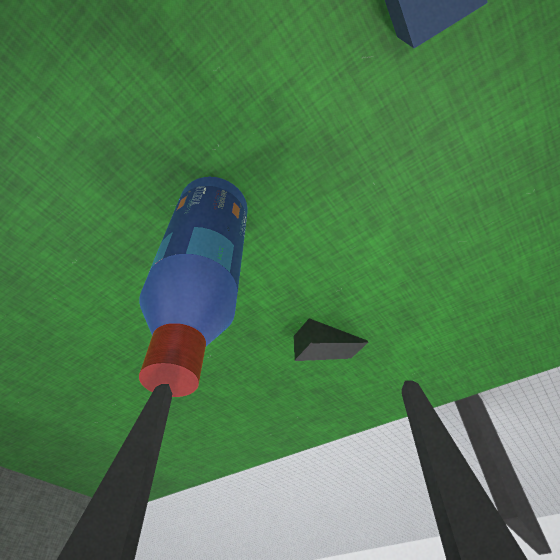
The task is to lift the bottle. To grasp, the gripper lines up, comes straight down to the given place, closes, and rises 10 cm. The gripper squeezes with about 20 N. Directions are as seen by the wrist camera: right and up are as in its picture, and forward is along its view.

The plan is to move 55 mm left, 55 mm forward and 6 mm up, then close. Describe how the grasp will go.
It's held firmly, and lifts cleanly.
